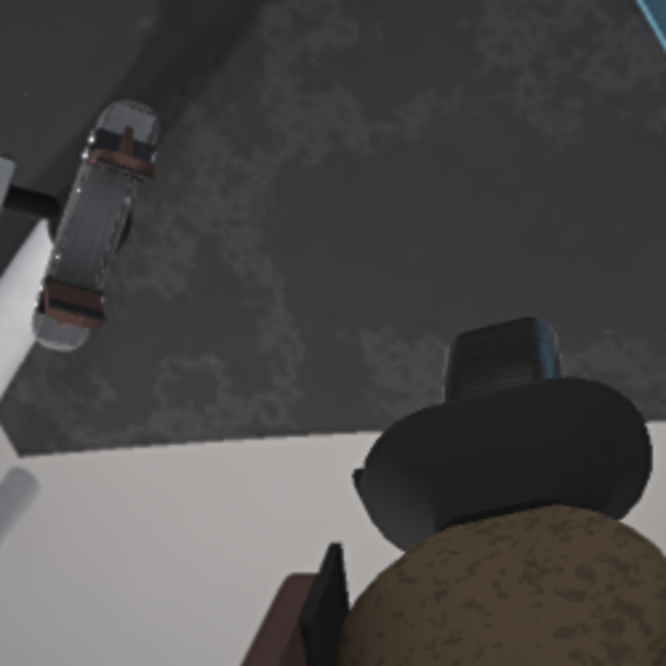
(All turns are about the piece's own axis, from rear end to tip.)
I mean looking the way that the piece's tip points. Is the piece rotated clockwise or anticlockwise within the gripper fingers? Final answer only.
anticlockwise
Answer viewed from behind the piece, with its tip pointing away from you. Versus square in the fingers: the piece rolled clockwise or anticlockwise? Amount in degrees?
14 degrees anticlockwise
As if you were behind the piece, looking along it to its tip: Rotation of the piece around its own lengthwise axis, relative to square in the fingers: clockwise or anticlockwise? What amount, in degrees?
14 degrees anticlockwise
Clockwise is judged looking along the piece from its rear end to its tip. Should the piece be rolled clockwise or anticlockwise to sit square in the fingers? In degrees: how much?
14 degrees clockwise
